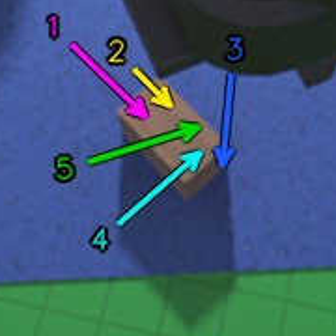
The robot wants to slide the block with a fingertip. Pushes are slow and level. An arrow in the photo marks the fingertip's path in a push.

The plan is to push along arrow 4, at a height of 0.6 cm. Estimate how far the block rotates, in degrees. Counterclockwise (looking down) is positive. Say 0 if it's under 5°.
50
